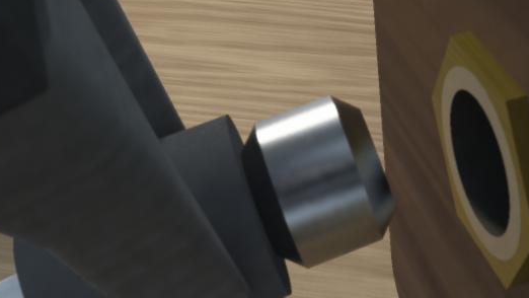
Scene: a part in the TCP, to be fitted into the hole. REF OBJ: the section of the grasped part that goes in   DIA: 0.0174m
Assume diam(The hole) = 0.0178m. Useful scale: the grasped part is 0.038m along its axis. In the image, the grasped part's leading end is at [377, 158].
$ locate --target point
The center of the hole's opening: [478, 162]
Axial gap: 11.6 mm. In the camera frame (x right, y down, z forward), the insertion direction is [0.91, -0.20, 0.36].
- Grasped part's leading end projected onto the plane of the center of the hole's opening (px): [471, 133]
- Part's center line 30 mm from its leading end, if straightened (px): [104, 231]
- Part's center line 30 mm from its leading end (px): [118, 257]
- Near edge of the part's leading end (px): [379, 158]

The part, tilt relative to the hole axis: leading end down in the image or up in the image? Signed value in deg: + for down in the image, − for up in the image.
-5.8

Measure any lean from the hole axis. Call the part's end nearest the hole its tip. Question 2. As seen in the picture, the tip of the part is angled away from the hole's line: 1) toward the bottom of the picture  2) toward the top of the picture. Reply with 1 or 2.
2

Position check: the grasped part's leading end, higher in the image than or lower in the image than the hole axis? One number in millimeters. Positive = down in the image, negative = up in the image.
-4
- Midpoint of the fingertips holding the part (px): [193, 252]

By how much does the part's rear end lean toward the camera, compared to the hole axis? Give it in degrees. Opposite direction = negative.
-11.5

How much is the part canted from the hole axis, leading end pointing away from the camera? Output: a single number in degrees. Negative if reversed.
-11.5
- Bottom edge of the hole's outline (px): [498, 237]
